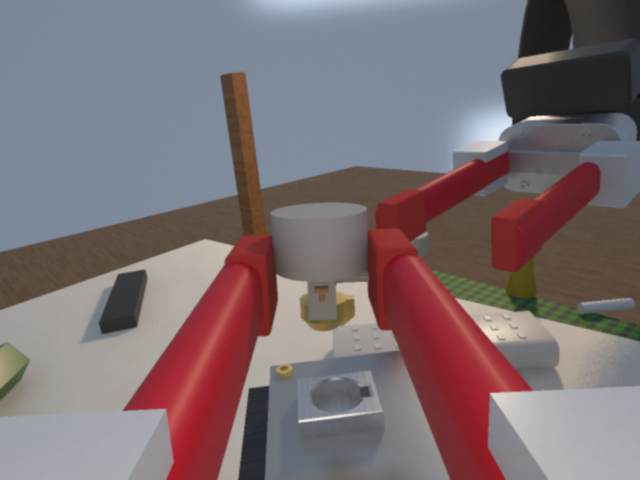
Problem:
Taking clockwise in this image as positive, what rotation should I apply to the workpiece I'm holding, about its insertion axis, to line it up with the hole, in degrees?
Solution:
-5°
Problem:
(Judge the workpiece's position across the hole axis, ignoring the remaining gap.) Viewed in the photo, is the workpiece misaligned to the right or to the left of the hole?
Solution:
Left
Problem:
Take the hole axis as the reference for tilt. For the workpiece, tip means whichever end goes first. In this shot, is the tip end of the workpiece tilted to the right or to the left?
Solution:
It's tilted to the left.
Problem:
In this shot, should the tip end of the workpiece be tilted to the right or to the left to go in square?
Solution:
It should be tilted to the right.
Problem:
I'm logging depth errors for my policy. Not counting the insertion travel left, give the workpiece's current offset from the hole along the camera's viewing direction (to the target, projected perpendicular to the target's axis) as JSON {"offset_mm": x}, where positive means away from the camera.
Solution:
{"offset_mm": 4}
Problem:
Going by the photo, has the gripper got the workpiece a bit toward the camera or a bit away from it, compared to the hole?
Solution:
A bit away from the camera, 4 mm.
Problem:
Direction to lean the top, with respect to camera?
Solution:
Toward the camera.
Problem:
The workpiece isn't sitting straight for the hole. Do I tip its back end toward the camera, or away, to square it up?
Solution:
Toward
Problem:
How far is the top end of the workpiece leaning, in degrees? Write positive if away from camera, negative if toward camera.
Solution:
+5°
